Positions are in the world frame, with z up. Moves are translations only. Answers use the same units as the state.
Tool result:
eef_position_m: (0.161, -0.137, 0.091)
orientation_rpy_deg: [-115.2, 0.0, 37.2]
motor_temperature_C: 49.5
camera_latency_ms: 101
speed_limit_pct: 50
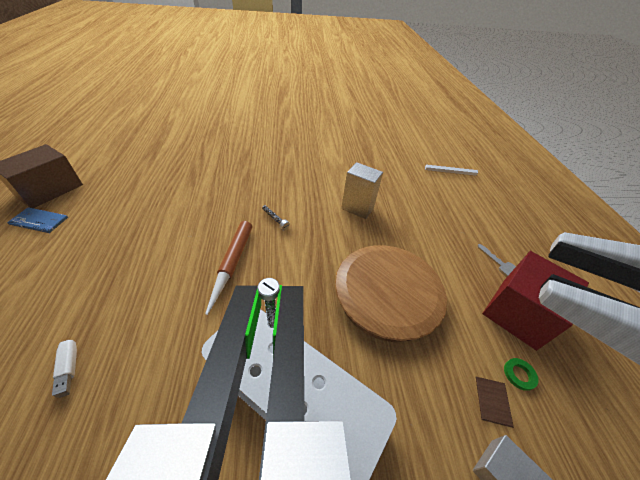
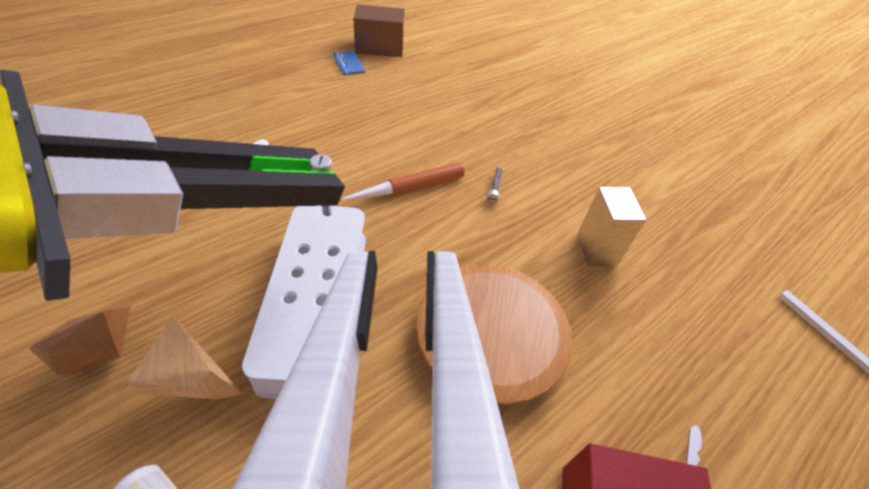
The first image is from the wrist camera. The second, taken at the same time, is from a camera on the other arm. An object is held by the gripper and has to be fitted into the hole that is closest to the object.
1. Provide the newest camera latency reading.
101 ms

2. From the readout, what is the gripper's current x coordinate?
0.161

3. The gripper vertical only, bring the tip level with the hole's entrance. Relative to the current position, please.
(0.000, 0.000, -0.036)
